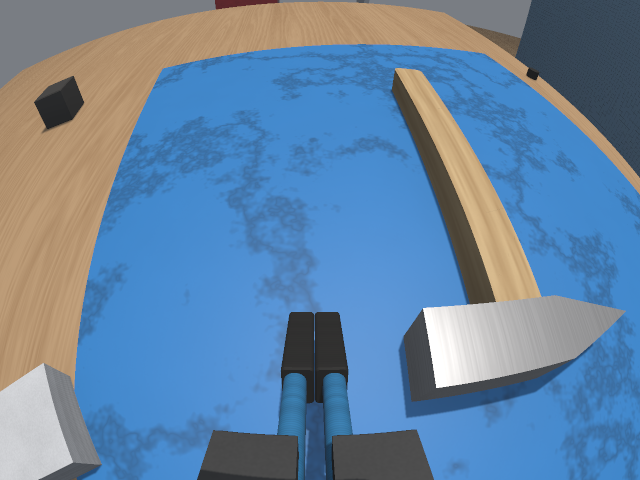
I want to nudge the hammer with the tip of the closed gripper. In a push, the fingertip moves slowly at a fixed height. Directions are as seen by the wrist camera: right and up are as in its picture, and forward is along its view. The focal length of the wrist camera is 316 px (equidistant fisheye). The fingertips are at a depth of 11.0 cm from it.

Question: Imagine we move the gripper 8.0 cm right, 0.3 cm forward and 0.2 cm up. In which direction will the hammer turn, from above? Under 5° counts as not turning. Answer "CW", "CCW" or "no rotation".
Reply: no rotation
